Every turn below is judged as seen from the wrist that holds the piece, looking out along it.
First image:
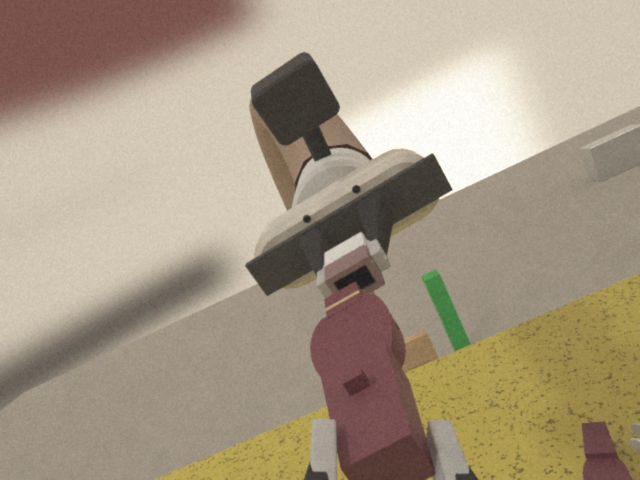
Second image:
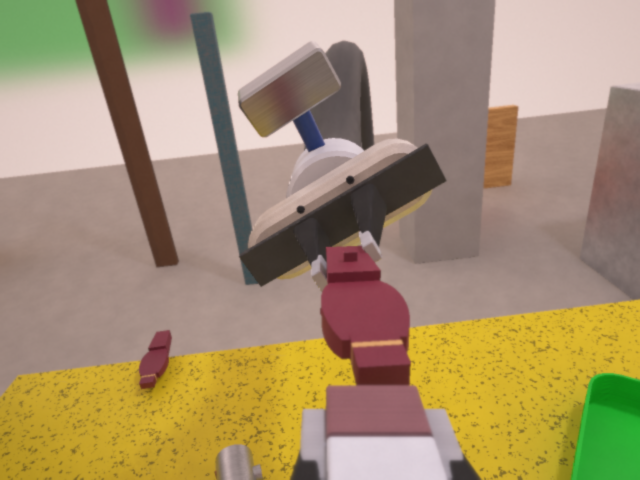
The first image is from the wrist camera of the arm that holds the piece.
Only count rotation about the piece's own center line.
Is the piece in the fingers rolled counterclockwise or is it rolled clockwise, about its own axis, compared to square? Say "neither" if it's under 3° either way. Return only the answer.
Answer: counterclockwise
